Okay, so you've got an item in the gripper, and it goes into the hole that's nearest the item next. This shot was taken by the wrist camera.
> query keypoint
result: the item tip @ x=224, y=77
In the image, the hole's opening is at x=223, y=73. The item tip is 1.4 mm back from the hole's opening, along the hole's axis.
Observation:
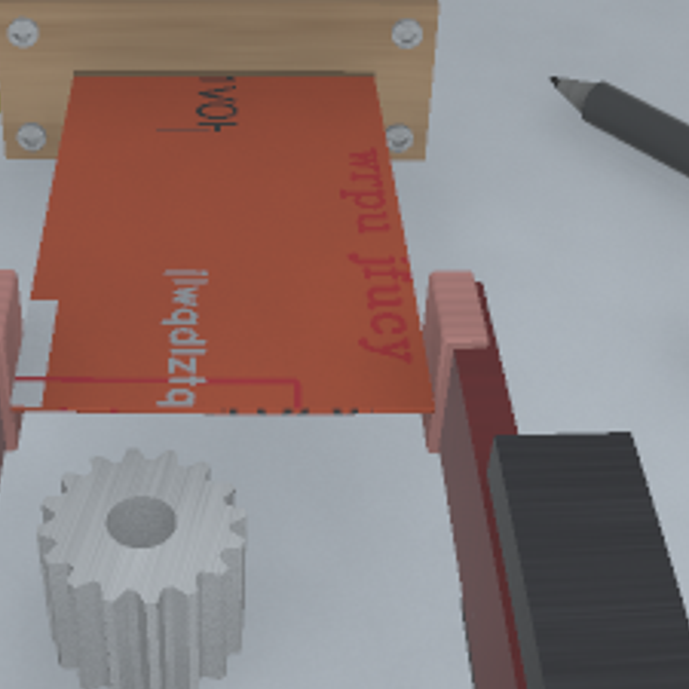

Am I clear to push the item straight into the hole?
Yes. It's lined up and straight, so guide it straight in.

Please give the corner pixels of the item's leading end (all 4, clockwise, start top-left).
x=81, y=75, x=366, y=76, x=366, y=81, x=81, y=80

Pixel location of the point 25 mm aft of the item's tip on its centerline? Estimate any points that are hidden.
x=223, y=152

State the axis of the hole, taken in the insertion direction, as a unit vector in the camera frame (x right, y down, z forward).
[0.01, -0.56, 0.83]

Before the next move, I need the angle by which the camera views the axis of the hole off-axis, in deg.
29

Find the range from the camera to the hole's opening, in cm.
23.9 cm

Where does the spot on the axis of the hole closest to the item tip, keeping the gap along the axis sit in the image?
x=223, y=77

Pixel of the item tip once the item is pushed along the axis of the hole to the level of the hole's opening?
x=224, y=74

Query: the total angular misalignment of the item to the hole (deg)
0
